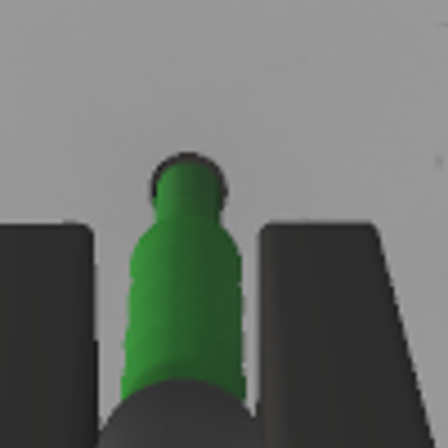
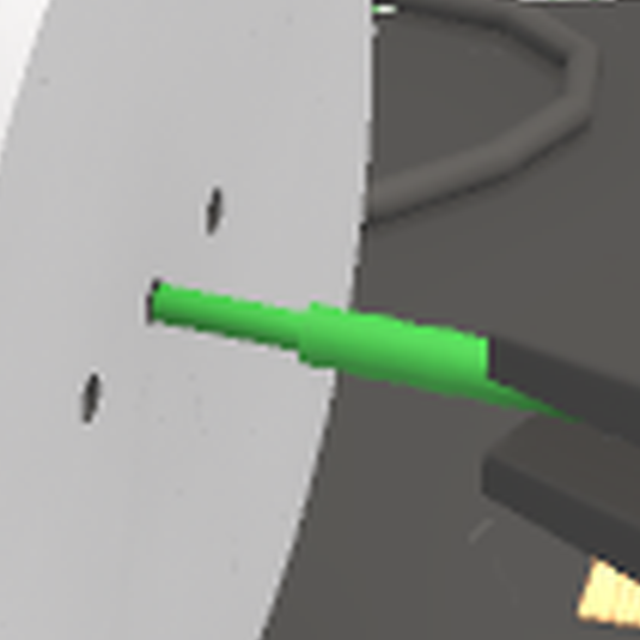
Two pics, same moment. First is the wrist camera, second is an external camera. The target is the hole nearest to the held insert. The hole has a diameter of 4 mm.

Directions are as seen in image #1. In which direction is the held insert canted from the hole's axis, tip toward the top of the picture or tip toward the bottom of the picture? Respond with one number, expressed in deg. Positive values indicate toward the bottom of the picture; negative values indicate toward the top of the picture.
-2
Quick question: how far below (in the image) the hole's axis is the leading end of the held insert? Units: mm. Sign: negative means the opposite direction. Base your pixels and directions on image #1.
0
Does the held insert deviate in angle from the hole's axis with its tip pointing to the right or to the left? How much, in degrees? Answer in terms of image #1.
1° right
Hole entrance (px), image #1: [188, 191]
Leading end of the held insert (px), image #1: [188, 193]
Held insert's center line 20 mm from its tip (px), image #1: [185, 305]
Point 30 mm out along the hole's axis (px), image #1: [193, 345]
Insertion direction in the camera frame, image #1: [-0.02, -0.35, 0.94]
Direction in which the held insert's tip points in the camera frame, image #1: [0.00, -0.38, 0.92]
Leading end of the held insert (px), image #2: [159, 303]
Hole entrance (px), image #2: [154, 302]
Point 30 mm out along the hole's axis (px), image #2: [482, 366]
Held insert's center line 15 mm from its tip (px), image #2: [320, 336]
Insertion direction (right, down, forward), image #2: [-0.97, -0.20, 0.16]
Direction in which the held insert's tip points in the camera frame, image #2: [-0.96, -0.21, 0.20]
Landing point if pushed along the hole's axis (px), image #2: [154, 302]
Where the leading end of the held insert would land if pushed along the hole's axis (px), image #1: [188, 191]
